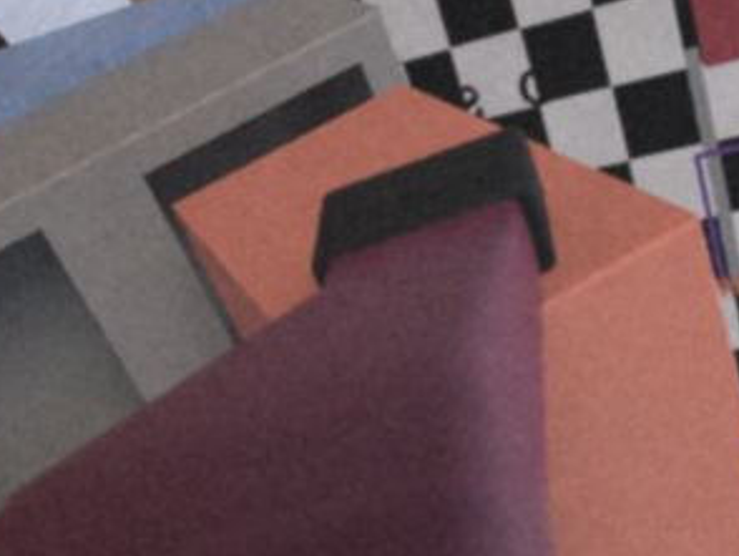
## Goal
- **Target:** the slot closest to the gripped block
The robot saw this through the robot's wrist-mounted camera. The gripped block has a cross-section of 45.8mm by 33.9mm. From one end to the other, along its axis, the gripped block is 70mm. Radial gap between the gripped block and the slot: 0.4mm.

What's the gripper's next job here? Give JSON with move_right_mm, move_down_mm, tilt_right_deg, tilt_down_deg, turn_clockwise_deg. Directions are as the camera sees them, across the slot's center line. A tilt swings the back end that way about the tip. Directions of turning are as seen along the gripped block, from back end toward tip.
{"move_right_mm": 0.1, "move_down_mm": 0.2, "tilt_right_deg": 0, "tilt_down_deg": 0, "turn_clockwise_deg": 0}
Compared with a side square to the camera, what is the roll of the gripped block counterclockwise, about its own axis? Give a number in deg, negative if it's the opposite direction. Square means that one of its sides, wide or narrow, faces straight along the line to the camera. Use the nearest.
-22
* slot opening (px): (319, 261)
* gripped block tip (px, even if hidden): (356, 293)
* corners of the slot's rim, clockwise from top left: (142, 175), (360, 61), (469, 334), (284, 438)
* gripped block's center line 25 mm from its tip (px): (423, 354)
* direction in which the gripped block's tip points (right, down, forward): [-0.39, -0.45, 0.80]
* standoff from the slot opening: 16.6 mm
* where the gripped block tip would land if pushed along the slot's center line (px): (319, 260)
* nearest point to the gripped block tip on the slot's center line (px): (356, 295)
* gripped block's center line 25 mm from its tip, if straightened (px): (423, 355)
